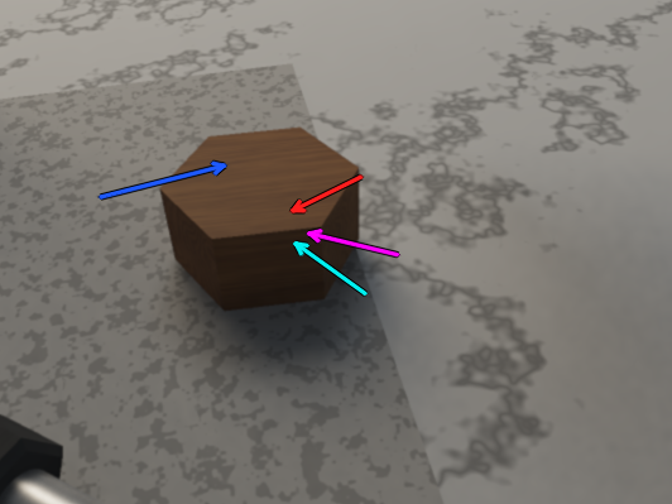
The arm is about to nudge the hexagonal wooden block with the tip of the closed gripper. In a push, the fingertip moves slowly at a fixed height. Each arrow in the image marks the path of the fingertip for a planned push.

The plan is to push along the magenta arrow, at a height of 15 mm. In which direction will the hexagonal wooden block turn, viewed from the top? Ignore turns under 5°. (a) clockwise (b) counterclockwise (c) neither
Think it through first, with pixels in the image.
The push goes from (397, 254) to (309, 233).
In the image, it goes mostly left.
The center of mass is at (264, 214). Projected to the push's height, it's at (265, 223).
The push's line passes through the center of mass.
Pushing left, through the center of mass, slides it with almost no turn.
Answer: c
